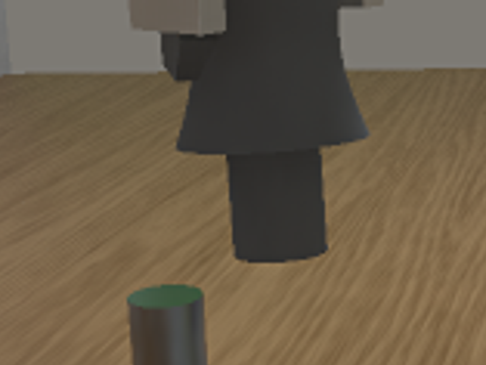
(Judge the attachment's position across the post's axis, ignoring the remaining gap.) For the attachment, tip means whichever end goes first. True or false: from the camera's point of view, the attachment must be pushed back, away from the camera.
False

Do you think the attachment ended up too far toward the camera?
No

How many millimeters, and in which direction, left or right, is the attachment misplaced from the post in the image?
22 mm, right

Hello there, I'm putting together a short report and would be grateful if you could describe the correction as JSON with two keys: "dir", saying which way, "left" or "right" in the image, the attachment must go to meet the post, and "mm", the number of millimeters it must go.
{"dir": "left", "mm": 22}

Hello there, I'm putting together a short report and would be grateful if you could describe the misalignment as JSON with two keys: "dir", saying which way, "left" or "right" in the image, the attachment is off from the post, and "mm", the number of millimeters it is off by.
{"dir": "right", "mm": 22}

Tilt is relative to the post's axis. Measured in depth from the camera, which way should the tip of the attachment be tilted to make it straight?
Away from the camera
